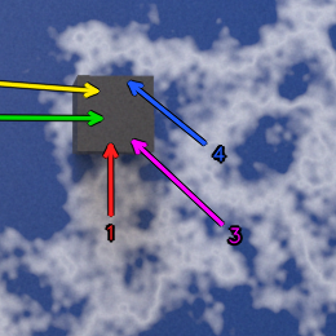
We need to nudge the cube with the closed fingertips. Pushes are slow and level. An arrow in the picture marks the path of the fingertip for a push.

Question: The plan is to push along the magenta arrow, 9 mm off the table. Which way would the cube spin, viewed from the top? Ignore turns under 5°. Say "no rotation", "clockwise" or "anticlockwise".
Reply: no rotation
